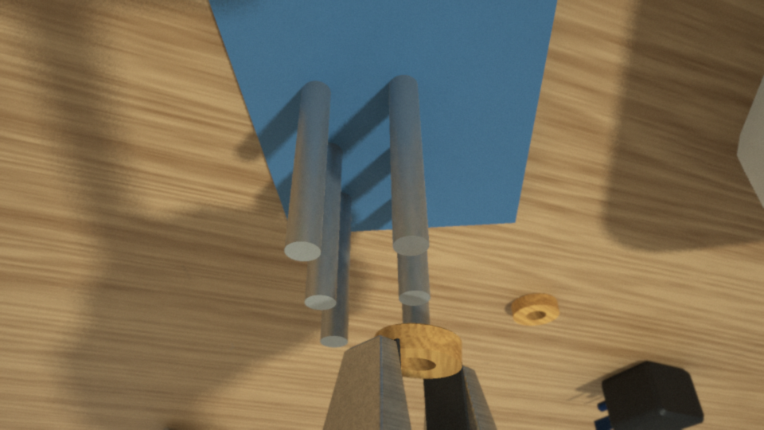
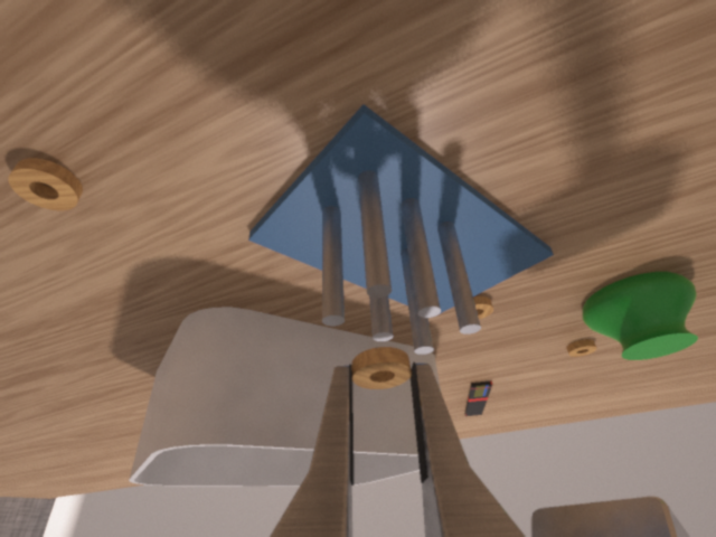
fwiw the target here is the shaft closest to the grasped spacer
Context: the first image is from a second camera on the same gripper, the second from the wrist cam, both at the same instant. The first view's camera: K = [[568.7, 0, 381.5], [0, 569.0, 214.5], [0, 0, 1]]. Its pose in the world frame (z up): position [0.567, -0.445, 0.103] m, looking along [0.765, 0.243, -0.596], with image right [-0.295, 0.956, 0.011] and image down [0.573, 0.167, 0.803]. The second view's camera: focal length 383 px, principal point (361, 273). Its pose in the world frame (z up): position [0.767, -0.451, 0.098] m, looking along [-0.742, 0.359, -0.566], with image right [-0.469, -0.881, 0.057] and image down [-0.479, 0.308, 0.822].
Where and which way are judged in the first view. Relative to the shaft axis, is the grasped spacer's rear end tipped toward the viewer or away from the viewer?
away

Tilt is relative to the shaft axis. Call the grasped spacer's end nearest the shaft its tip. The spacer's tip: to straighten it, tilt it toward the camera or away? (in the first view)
Away, by 3°.

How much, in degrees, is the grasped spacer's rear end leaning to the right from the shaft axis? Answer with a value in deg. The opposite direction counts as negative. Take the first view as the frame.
-6

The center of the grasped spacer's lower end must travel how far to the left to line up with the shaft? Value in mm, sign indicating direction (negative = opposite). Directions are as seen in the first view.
0

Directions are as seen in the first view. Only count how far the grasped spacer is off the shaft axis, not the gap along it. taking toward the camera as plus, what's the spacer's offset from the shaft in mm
-2 mm

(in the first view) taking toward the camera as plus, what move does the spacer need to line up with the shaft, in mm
+2 mm
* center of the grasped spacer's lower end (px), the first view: (418, 339)
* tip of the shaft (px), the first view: (414, 298)
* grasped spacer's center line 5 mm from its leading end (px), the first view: (416, 364)
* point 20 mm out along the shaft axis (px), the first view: (419, 395)
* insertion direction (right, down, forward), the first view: [-0.01, -0.80, 0.60]
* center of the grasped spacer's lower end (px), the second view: (380, 361)
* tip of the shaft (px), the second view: (382, 337)
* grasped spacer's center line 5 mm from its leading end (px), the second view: (382, 376)
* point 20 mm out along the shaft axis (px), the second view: (389, 401)
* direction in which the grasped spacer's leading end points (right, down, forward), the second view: [-0.08, -0.75, 0.65]
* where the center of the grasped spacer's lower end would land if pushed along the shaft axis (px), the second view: (378, 335)
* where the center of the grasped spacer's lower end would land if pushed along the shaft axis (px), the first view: (416, 302)

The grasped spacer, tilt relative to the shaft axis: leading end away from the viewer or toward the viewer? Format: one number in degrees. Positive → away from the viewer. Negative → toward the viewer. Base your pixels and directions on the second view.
6

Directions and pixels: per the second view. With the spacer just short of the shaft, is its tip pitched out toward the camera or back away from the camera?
Back away from the camera

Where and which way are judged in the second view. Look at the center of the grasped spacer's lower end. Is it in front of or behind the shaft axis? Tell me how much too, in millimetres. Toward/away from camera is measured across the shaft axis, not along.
in front, 1 mm

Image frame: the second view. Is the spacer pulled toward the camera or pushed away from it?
pulled
